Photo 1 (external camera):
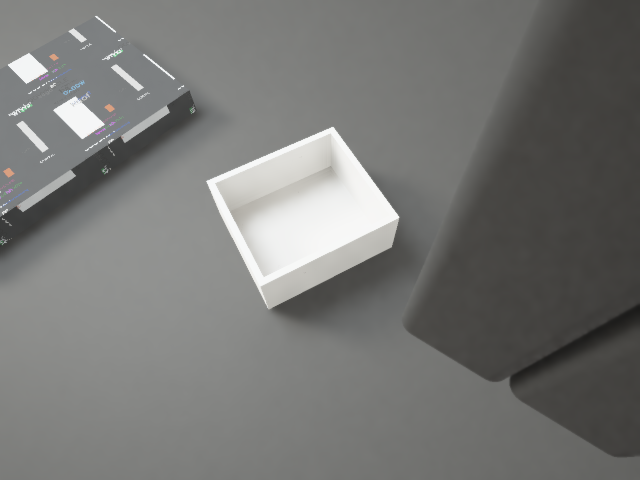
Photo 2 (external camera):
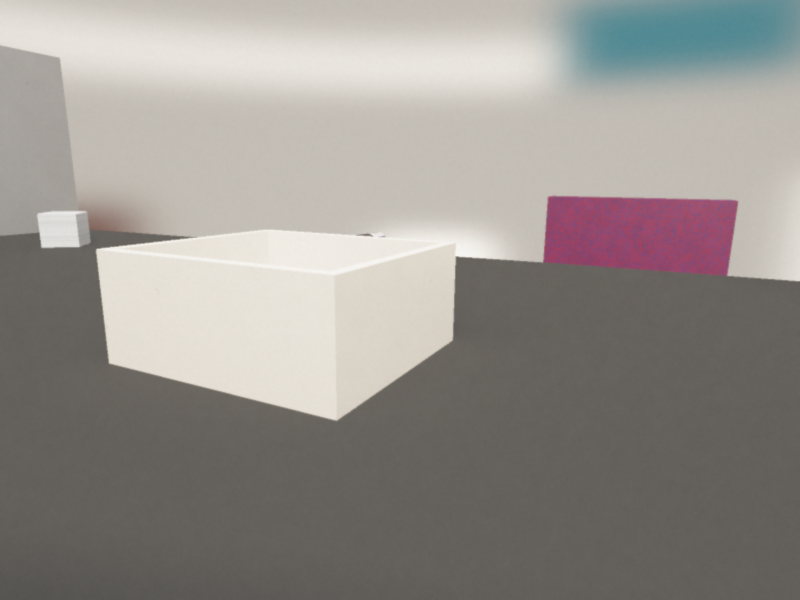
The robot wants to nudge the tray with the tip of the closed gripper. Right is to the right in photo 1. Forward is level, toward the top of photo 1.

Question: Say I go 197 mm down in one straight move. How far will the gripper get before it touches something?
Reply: All the way
